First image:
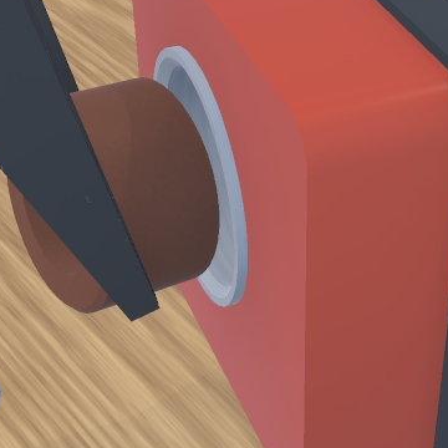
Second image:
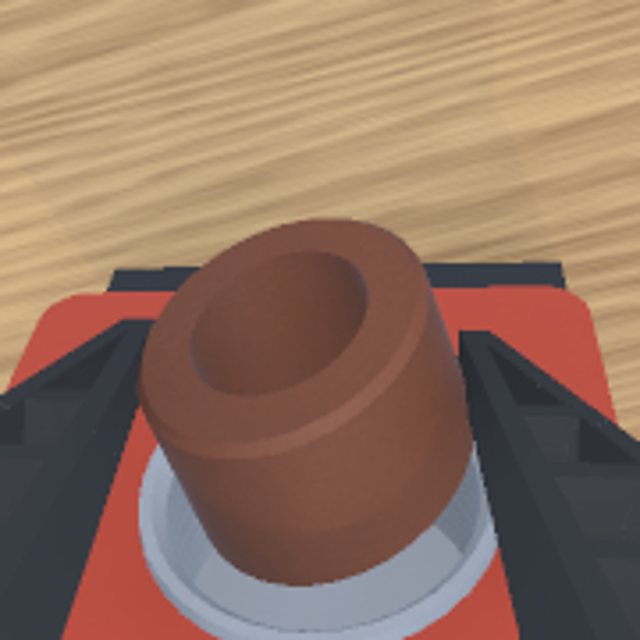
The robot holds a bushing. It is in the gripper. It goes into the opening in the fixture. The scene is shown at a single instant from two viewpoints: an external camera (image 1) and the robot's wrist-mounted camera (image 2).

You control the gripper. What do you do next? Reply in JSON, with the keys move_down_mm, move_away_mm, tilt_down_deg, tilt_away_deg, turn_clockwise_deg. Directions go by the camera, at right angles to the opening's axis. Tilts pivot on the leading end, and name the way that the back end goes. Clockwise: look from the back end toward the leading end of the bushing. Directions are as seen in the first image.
{"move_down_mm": 1.1, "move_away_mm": -1.4, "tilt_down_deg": -3, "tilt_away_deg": 16, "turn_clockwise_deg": 0}
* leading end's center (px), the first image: [161, 180]
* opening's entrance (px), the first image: [192, 179]
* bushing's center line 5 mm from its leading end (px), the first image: [136, 187]
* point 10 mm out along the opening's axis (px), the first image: [137, 192]
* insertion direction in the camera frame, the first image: [0.93, -0.25, 0.26]
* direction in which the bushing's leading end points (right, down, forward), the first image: [0.81, -0.30, 0.51]
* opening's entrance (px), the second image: [322, 478]
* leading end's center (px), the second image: [334, 445]
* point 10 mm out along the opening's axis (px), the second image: [318, 412]
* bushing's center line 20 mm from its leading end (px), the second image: [282, 326]
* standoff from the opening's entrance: 5 mm
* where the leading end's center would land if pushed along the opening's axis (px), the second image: [336, 479]
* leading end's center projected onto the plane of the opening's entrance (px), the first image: [189, 174]
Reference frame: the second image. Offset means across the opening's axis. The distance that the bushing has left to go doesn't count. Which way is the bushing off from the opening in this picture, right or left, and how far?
Right, 2 mm
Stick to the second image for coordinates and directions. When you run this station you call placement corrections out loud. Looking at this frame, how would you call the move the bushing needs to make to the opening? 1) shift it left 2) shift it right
1
